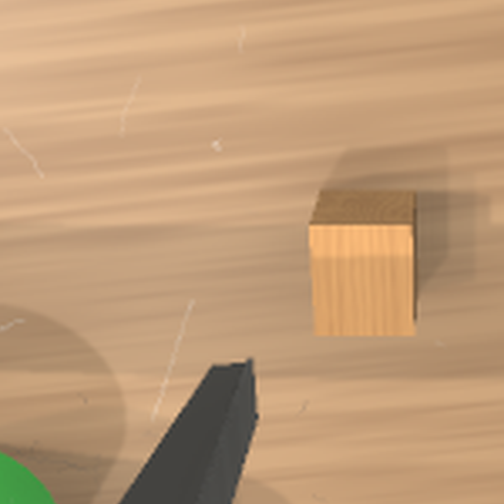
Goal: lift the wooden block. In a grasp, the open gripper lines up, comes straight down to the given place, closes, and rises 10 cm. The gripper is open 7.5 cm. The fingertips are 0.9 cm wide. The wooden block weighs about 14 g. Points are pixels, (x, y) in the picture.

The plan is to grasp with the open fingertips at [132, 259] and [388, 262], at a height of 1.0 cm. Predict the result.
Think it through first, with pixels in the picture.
Way in: a finger hits the wooden block at [386, 269].
Answer: A finger hits the wooden block on the way in.
